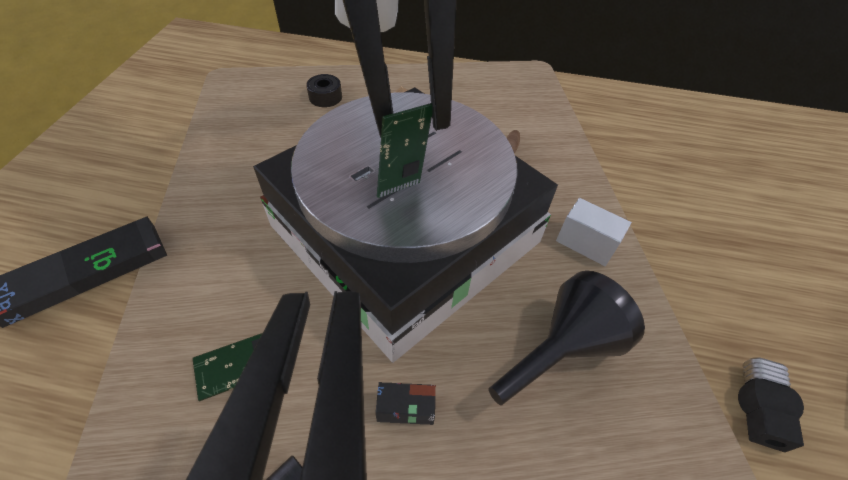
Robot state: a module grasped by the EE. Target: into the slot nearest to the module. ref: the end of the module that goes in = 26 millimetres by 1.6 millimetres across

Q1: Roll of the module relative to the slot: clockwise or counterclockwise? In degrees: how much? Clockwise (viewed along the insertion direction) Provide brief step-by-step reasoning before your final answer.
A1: Across its tip, its midline runs from (377, 197) to (419, 182)
Matched to the slot, that would run from (379, 200) to (416, 179)
So it's rolled about 9° clockwise
=> clockwise, 9°

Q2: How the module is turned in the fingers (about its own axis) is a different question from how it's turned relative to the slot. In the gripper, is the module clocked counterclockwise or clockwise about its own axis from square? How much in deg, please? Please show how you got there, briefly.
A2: Across its tip, its midline runs from (377, 197) to (419, 182)
Square in the fingers, that would run from (374, 191) to (422, 187)
So it's rolled about 19° counterclockwise
=> counterclockwise, 19°

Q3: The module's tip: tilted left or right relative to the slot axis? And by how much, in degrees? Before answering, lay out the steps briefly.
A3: Tip at (398, 189)
50 mm back along its center line: (408, 110)
If it were straight, that would be at (397, 110)
The difference has a component of 11.4 px right
At about 2.26 px/mm, that's 11.4 / 2.26 = 5.0 mm
Its tail end leans asin(5.0 / 50) = 6° that way, so its tip points left
=> left, 6°
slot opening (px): (387, 195)
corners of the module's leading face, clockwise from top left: (376, 196), (418, 181), (419, 183), (378, 198)
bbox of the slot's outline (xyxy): [366, 183, 407, 209]
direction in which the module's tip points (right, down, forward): [-0.14, 0.61, 0.78]
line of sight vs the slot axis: 43°
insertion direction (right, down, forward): [-0.03, 0.61, 0.79]
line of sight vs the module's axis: 44°
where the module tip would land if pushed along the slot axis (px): (398, 194)
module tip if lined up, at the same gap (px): (387, 191)
